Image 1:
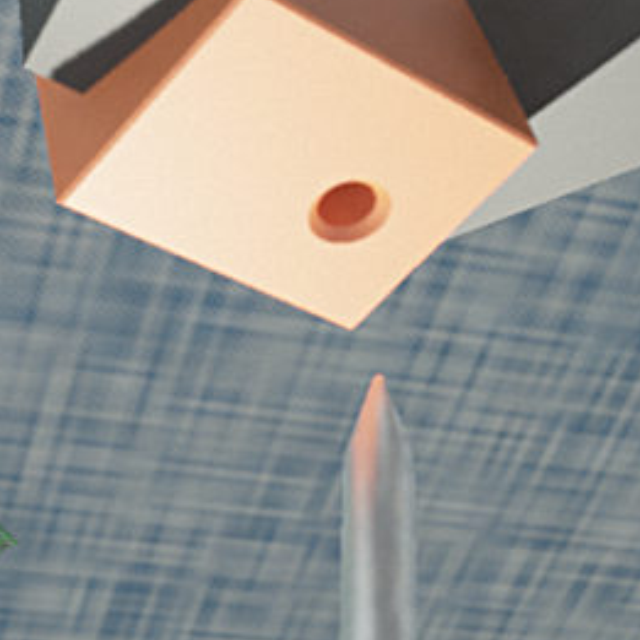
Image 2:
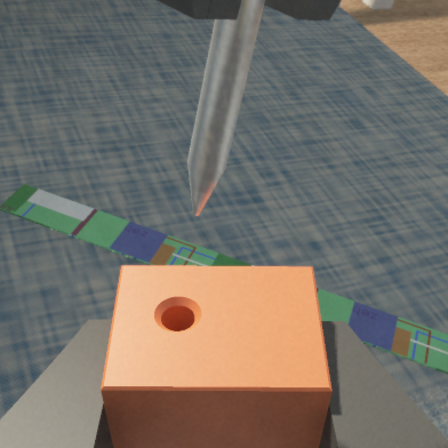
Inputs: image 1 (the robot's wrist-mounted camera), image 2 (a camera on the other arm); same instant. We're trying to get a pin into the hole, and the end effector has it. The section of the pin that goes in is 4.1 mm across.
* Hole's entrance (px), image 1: [349, 212]
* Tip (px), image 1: [379, 378]
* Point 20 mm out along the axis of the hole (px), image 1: [430, 433]
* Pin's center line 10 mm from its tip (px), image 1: [378, 512]
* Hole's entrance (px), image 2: [177, 313]
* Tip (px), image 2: [195, 214]
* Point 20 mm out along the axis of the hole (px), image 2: [170, 189]
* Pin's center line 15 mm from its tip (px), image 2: [224, 82]
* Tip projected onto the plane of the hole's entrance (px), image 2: [198, 311]
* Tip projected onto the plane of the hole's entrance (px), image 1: [318, 202]
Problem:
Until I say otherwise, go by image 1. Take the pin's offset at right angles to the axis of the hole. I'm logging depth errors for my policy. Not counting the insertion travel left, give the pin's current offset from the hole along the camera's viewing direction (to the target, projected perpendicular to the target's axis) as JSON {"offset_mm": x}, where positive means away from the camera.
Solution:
{"offset_mm": -2}
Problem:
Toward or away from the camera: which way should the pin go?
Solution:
Away from the camera
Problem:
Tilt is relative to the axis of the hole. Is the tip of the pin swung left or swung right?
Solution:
It's swung right.
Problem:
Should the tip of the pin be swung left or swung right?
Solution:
It should be swung left.
